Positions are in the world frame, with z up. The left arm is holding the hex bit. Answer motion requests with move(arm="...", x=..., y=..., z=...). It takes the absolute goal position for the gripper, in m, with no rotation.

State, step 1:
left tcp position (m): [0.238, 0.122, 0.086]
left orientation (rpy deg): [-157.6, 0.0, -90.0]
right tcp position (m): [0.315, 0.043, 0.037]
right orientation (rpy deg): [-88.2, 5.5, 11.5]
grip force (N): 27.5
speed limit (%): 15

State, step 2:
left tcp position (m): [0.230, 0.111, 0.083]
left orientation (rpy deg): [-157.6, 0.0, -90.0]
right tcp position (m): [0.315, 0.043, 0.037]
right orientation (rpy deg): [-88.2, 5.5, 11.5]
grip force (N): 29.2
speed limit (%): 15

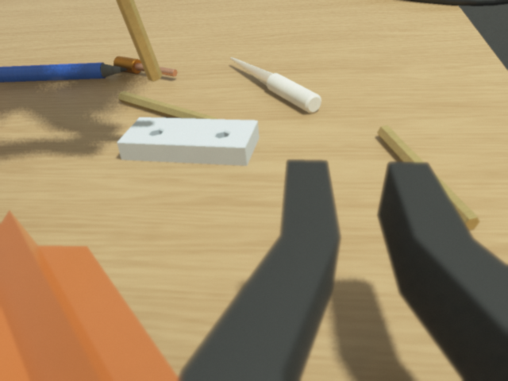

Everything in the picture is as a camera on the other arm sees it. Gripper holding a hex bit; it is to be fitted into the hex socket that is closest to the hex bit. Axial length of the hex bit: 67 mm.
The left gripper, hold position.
move(arm="left", x=0.230, y=0.111, z=0.083)

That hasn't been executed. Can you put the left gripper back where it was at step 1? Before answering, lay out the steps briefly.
Now at [0.230, 0.111, 0.083]
Move by [0.008, 0.011, 0.003]
x: 0.230 + 0.008 = 0.238
y: 0.111 + 0.011 = 0.122
z: 0.083 + 0.003 = 0.086
So: move(arm="left", x=0.238, y=0.122, z=0.086)

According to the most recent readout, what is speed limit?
15%
